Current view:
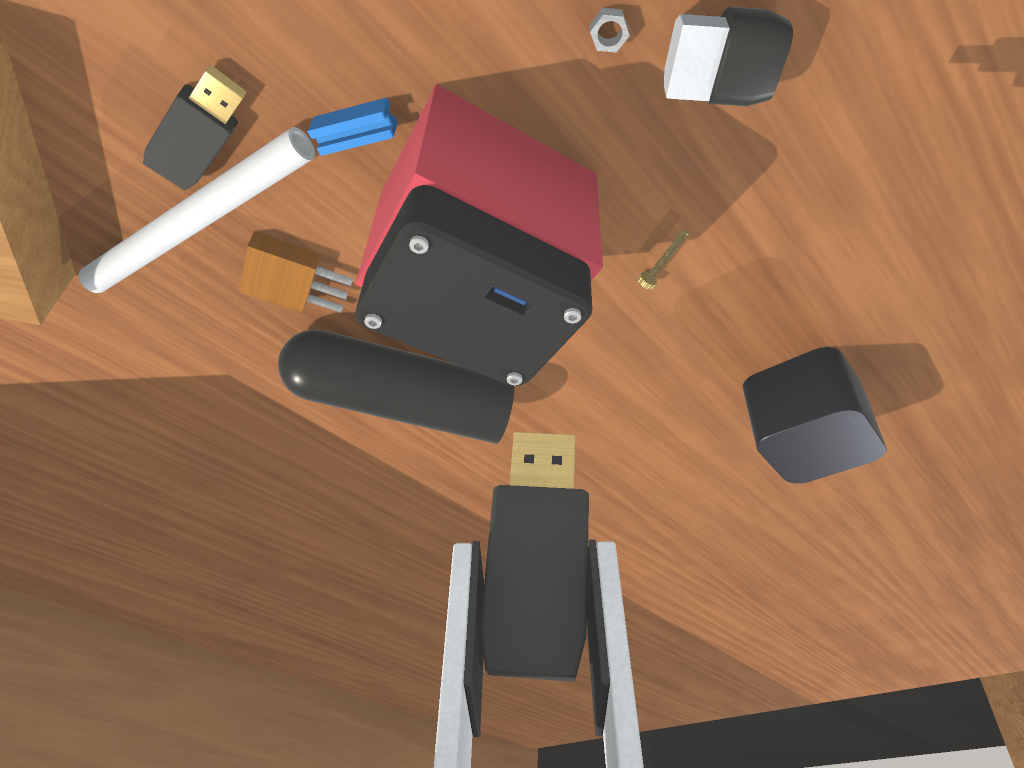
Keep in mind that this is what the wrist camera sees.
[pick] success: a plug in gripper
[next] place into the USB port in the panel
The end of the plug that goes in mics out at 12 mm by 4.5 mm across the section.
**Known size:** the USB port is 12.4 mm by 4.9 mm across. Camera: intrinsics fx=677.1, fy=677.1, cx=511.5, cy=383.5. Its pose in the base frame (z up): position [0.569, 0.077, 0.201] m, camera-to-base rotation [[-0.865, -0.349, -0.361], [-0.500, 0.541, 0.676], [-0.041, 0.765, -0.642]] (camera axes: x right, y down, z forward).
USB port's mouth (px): (508, 301)
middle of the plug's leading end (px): (544, 437)
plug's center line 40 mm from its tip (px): (532, 652)
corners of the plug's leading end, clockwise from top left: (513, 431), (575, 434), (574, 444), (514, 441)
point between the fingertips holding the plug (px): (534, 570)
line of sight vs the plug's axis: 63.9°
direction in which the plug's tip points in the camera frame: [0.08, -0.86, 0.51]
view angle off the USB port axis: 43.1°
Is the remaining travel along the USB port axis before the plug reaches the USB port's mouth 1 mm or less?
no
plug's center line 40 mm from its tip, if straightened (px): (542, 642)
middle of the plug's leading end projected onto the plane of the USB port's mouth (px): (546, 250)
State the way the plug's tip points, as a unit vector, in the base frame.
[0.05, -0.16, -0.99]
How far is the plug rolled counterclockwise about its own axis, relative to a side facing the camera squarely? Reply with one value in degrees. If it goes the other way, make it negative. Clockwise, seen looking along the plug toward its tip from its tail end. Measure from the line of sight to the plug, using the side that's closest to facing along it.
1.7
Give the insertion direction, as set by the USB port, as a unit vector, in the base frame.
[0.00, 0.00, -1.00]
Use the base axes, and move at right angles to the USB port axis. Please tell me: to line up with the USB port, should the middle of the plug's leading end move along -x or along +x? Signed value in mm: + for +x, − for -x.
0
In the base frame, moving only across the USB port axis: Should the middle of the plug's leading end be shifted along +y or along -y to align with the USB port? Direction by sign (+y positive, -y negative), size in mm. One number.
20
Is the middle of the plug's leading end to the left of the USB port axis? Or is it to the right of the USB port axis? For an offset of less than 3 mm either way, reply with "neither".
right
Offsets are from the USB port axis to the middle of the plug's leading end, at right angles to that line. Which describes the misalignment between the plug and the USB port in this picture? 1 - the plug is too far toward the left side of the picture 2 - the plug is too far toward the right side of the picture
2
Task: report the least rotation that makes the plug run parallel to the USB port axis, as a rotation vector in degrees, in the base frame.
[9, 3, 0]
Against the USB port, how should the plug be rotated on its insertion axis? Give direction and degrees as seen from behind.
Clockwise 32.1°
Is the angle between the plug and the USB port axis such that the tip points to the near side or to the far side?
near side
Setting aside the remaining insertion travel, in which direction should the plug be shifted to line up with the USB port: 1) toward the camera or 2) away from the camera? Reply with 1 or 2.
2
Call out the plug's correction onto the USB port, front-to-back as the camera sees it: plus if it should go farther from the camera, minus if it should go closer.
+18 mm
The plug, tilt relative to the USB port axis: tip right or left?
right
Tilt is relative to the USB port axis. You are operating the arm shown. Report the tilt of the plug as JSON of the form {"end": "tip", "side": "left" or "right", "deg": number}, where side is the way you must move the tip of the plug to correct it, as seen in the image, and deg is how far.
{"end": "tip", "side": "left", "deg": 2.0}
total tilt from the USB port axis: 9.7°
